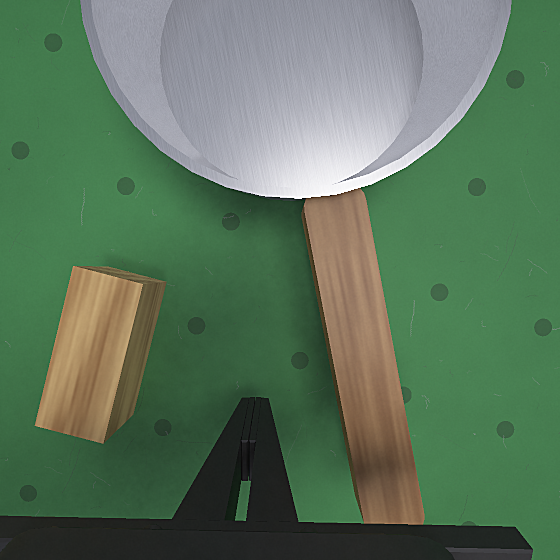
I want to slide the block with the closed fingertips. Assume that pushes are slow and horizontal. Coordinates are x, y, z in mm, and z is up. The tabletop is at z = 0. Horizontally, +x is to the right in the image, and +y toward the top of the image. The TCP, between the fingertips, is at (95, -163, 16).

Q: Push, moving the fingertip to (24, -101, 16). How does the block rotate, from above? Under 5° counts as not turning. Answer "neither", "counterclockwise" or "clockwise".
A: counterclockwise
